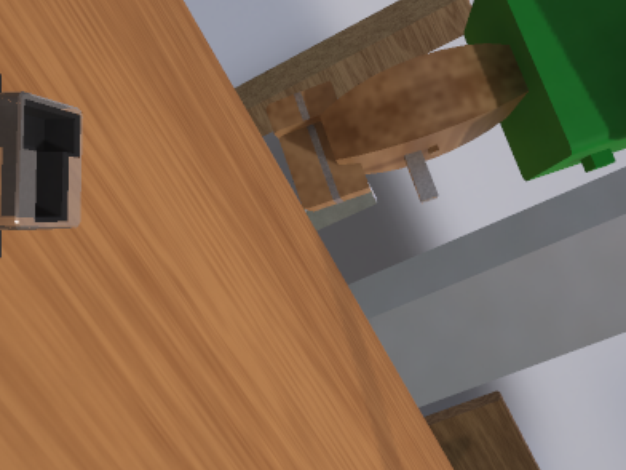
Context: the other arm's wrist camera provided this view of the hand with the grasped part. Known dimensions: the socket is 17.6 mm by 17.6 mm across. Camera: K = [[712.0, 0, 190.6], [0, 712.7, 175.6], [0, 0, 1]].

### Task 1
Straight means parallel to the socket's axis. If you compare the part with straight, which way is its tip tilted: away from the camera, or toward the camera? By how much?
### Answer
Toward the camera, 5 degrees

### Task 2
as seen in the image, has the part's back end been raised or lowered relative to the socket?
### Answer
it's been raised.

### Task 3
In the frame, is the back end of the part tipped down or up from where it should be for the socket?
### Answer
up

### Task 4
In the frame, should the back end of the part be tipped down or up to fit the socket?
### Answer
down
